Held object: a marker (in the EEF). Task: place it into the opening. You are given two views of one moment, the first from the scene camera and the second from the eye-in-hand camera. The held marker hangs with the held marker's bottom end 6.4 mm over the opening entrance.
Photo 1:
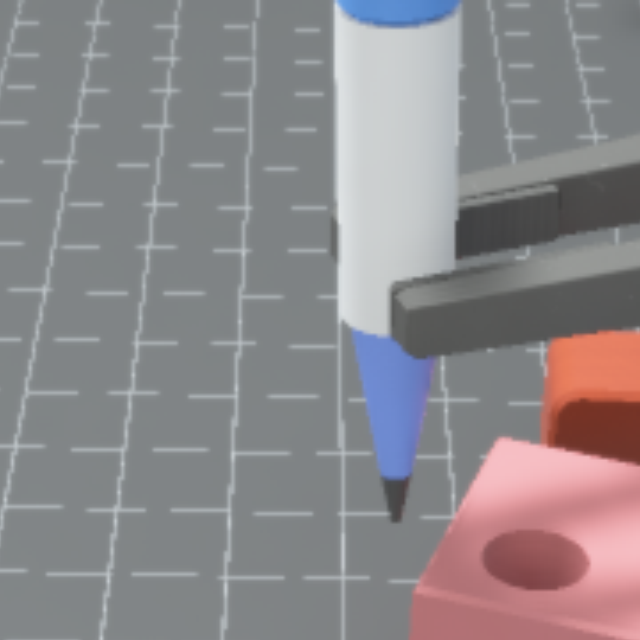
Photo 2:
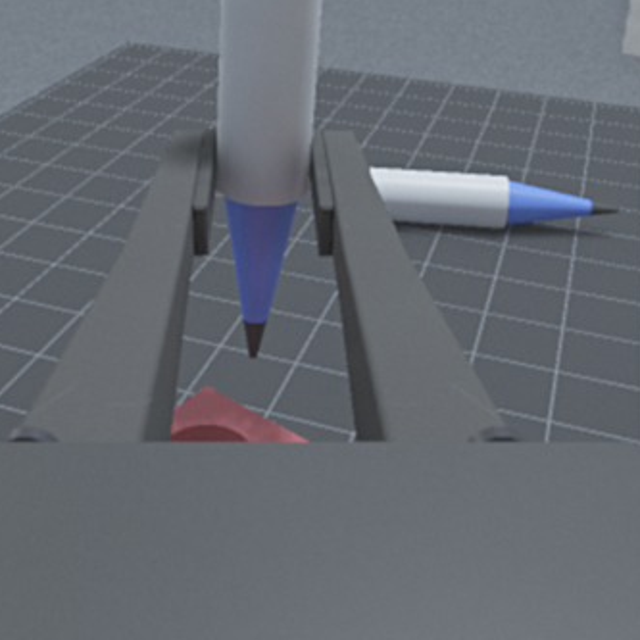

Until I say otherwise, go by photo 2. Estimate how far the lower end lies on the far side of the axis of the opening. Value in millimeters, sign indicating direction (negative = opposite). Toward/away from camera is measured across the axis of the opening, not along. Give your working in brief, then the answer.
Photo 2: lower end at [253, 356], opening at [205, 456]
Photo 1: lower end at [395, 520], opening at [535, 559]
Let g be the gap along the axis, d the offset away from photo 2's camera, and s the offset to the right in photo 2
s ≈ 8.6 mm
In photo 2 it looks 17.9 mm out along the axis: 0.75 g + 0.66 d - 0.02 s = 17.9
In photo 1 it looks 3.9 mm out along the axis: 0.83 g - 0.28 d + 0.49 s = 3.9
Solving: g = 6.4 mm, d = 20.1 mm
Final answer: 20.1
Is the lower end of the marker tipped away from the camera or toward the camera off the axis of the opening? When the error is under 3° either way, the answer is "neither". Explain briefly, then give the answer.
If it were straight, the marker would be seen about 55° from end-on
It's seen about 57° from end-on
Its top leans 57 - 55 = 2° away from the camera, so its lower end points toward the camera
Final answer: neither
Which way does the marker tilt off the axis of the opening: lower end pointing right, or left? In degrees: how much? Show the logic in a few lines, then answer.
Lower end at [253, 356]
50 mm back along its center line: [265, 107]
If it were straight, that would be at [256, 110]
The difference has a component of 9.7 px right
At about 5.89 px/mm, that's 9.7 / 5.89 = 1.6 mm
Its top leans asin(1.6 / 50) = 2° that way, so its lower end points left
Final answer: left, 2°
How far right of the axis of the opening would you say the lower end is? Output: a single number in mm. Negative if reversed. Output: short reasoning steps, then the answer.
Lower end at [253, 356], opening at [205, 456]
Gap along the axis ≈ 6.4 mm
Pushed straight in, it lands at [252, 383]
Its miss has a component of 46.9 px right
Scale that way ≈ 5.45 px/mm
Offset = 46.9 / 5.45 = 8.6 mm
Final answer: 8.6
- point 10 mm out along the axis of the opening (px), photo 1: [541, 504]
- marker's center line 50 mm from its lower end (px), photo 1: [397, 212]
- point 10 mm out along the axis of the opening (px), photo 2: [205, 409]
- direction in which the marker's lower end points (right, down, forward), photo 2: [-0.05, 0.92, 0.38]
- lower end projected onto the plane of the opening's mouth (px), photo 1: [393, 555]
